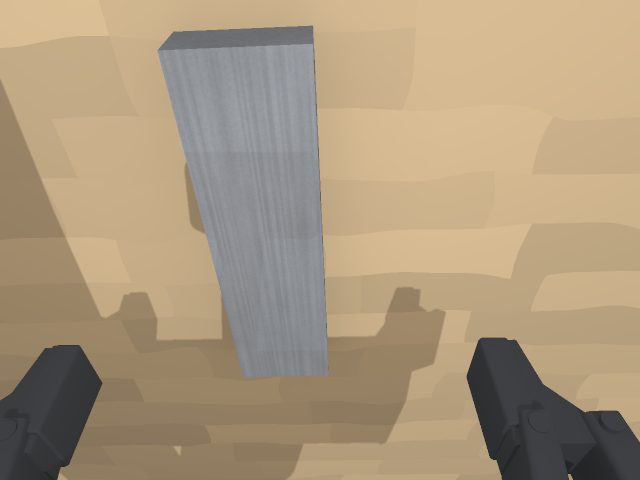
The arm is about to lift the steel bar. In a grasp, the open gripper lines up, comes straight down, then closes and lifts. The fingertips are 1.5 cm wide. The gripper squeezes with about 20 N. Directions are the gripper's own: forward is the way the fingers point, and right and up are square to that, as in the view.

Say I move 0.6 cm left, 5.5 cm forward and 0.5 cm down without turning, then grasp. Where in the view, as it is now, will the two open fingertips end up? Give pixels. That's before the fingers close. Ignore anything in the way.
(138, 245) and (411, 239)

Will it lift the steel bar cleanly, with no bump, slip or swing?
Yes

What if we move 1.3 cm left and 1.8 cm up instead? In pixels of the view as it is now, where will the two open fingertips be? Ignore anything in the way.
(12, 322) and (429, 315)

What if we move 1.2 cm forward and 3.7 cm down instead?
(144, 398) and (440, 393)

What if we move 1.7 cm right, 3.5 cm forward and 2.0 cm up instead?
(169, 223) and (510, 216)

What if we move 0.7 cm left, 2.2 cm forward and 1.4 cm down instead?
(111, 330) and (421, 325)

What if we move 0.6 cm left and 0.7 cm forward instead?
(81, 342) and (442, 335)

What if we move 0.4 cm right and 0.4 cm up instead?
(101, 356) and (488, 349)
